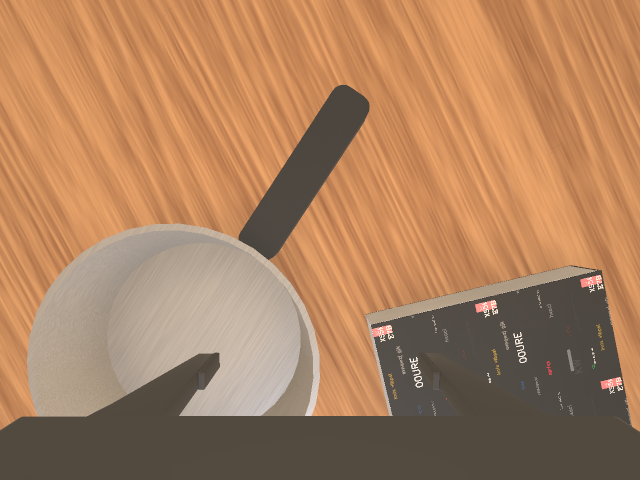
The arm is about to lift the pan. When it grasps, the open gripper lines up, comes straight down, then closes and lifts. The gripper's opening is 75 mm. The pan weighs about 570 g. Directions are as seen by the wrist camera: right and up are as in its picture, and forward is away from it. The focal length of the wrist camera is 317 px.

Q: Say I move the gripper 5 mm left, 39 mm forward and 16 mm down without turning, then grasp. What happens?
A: The fingers miss it, and close on air.
